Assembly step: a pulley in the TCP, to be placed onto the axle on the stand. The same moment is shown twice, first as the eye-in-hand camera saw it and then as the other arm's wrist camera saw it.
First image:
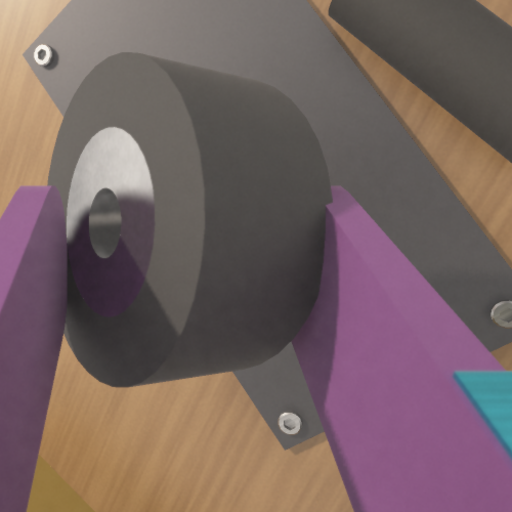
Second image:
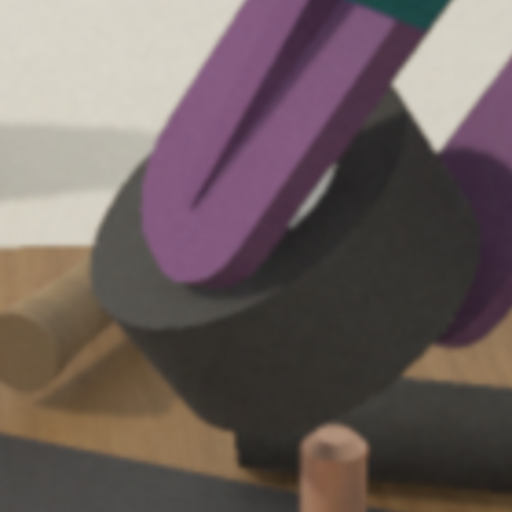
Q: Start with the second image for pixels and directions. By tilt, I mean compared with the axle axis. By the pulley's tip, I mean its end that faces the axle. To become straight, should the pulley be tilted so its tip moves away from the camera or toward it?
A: It should be tilted so its tip moves toward the camera.

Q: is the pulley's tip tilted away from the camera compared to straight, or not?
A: yes

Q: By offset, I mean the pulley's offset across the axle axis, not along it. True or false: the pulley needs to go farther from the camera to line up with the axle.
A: False

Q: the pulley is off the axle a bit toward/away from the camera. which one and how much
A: away, 2 mm

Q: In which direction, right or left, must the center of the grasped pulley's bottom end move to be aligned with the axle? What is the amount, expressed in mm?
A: 1 mm right

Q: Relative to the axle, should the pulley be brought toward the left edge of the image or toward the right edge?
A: It should be brought toward the right edge.

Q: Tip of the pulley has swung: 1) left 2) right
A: 2

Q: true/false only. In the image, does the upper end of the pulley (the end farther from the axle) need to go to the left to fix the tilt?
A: false
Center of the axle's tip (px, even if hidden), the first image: (244, 233)
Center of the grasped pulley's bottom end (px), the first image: (220, 226)
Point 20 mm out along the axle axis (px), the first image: (212, 244)
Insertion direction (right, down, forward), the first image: [0.41, -0.13, 0.90]
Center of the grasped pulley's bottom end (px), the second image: (328, 304)
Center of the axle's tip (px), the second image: (334, 434)
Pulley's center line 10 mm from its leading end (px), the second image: (287, 248)
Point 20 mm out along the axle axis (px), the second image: (337, 290)
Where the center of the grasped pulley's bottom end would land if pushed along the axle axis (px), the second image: (326, 426)
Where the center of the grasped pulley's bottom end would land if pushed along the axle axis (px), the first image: (246, 220)
